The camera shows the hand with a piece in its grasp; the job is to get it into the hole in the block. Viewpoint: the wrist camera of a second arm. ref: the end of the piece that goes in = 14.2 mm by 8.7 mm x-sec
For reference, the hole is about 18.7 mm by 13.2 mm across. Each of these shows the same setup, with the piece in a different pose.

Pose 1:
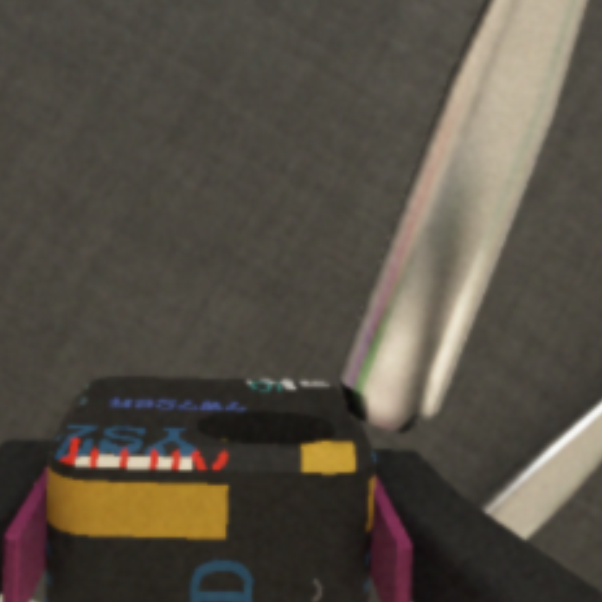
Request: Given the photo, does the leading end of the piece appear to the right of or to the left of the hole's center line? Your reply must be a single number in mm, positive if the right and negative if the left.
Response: 15

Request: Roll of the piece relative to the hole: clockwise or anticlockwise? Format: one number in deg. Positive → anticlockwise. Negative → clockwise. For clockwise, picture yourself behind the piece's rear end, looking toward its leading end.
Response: 0
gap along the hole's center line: 1 mm

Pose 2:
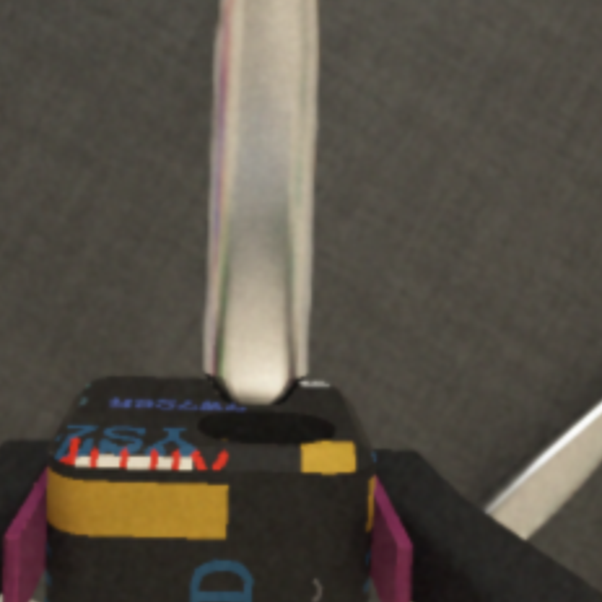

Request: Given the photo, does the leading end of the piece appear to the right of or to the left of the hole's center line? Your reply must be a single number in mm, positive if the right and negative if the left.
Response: -2

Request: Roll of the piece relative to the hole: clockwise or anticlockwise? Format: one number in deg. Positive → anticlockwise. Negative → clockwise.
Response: 0
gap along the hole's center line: 4 mm

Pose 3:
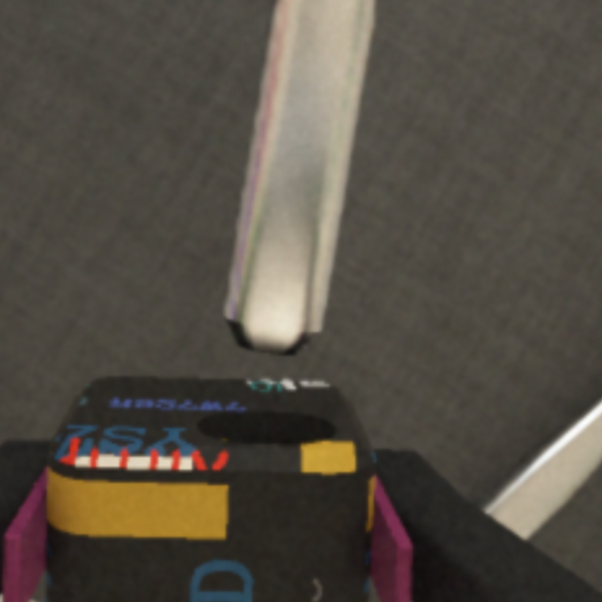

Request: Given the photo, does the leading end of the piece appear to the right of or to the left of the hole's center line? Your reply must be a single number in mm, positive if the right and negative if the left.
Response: 0

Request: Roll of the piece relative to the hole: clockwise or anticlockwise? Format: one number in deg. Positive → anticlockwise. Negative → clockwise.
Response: 0
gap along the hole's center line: 9 mm

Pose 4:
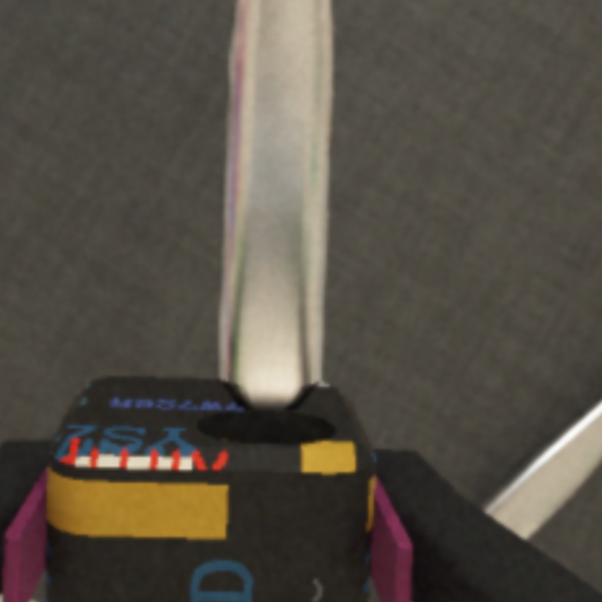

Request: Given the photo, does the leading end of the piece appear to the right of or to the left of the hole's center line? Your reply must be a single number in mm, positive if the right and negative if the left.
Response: 0

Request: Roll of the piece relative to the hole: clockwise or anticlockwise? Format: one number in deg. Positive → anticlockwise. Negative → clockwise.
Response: 0
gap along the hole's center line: 3 mm

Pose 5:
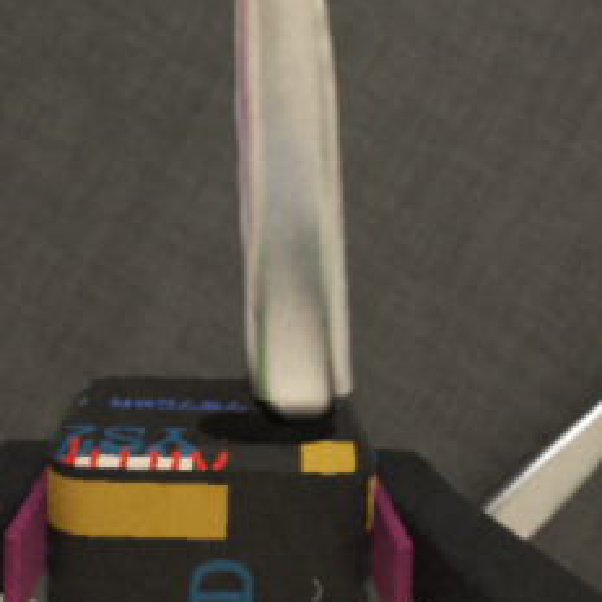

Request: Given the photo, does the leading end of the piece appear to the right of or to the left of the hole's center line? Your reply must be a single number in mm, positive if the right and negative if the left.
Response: 4

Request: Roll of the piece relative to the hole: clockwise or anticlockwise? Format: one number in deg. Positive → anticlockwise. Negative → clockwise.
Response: 0
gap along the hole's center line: 1 mm

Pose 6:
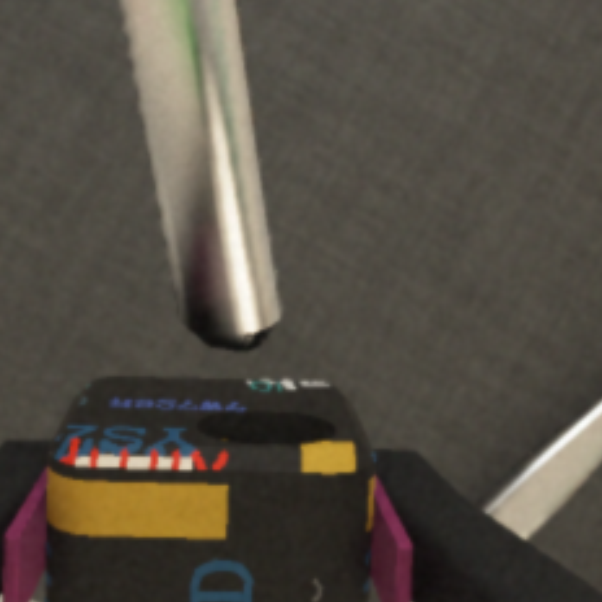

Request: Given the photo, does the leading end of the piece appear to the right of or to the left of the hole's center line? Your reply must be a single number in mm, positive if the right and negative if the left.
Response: -5

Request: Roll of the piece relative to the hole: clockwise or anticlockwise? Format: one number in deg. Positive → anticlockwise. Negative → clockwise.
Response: -29
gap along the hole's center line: 12 mm

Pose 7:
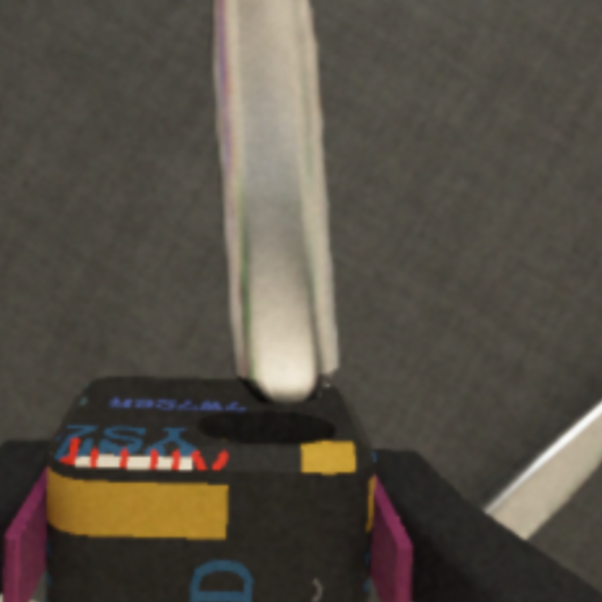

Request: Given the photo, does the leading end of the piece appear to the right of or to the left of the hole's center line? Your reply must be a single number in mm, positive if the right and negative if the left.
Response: 3

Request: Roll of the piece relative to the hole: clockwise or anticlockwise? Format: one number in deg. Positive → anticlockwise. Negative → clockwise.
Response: -1
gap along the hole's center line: 4 mm

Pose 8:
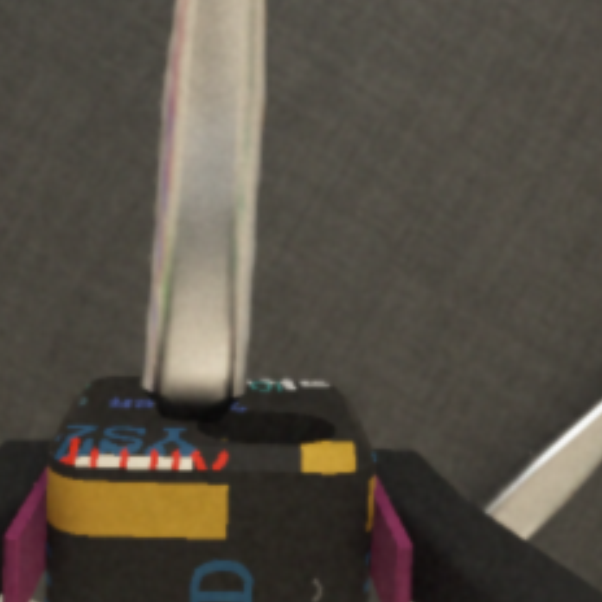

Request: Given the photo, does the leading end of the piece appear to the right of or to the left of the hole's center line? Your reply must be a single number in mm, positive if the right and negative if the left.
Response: -10

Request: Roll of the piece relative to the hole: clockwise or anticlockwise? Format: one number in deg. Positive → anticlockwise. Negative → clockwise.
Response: -1
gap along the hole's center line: 0 mm
